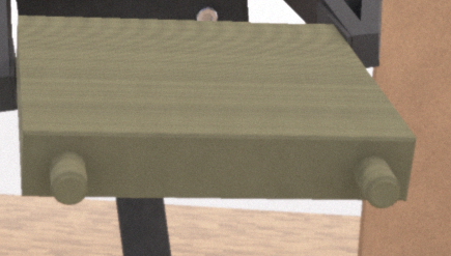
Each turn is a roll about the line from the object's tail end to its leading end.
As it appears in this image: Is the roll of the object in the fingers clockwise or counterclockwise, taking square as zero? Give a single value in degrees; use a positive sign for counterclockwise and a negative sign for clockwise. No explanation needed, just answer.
-8
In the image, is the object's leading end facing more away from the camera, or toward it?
toward
